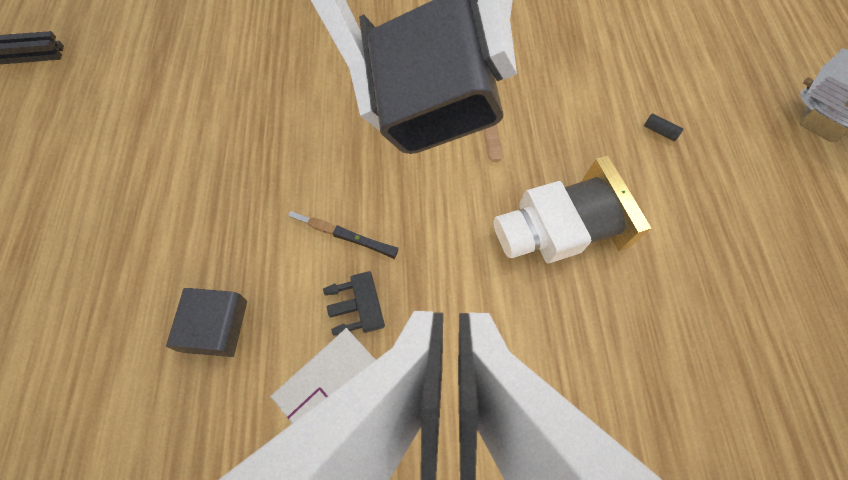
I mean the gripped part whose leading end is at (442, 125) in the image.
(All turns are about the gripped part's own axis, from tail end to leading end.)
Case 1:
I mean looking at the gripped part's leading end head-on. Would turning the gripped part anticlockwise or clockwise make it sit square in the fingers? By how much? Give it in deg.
anticlockwise, 3.3 deg
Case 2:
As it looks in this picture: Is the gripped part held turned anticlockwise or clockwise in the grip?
clockwise
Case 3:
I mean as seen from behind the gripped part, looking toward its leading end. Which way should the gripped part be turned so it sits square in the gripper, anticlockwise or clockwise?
clockwise
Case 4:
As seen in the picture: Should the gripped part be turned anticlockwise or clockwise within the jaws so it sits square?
anticlockwise
